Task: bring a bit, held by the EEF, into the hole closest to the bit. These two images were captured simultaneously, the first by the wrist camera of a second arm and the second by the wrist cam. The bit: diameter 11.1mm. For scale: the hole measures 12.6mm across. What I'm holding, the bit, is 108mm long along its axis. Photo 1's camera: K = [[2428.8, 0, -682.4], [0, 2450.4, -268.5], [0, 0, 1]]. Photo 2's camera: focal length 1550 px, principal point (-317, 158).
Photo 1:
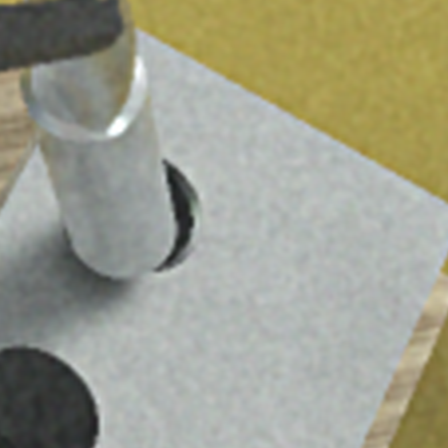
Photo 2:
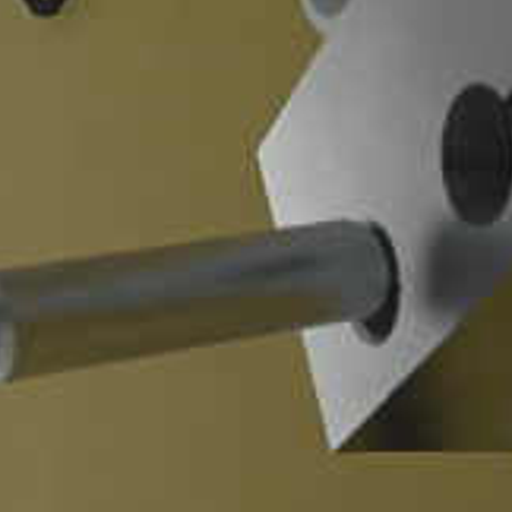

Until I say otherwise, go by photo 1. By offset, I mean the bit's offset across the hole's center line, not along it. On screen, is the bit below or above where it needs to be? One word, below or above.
below
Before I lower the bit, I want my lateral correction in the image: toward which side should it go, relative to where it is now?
The right.
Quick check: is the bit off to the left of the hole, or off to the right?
It's off to the left.
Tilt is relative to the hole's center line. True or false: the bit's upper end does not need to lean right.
false
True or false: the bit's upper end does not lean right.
true
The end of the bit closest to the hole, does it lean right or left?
It leans right.
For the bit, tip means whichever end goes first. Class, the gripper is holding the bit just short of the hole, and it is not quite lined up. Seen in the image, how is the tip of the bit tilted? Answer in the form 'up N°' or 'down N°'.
up 3°
